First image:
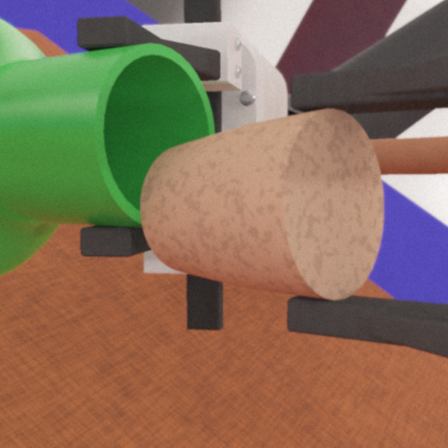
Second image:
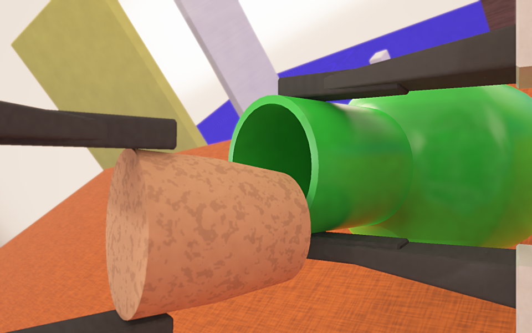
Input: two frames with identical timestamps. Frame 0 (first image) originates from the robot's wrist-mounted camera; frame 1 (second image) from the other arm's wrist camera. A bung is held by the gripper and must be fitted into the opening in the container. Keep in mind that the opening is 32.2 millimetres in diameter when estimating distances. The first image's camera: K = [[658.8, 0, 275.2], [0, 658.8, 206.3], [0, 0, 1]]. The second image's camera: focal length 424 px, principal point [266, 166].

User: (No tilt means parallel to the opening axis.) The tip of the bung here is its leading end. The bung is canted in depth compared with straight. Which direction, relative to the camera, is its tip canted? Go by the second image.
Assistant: Toward the camera

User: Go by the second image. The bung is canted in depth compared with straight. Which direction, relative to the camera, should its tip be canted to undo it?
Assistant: Away from the camera

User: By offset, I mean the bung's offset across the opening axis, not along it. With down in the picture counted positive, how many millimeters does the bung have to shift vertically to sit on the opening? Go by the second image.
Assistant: -15 mm

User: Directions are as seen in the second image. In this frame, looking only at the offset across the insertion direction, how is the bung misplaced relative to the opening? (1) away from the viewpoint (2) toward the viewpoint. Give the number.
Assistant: 2

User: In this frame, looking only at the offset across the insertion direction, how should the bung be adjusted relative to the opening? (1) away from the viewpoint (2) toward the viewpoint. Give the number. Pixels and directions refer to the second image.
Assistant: 1

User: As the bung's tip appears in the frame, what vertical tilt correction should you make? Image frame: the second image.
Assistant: Tip tilted up
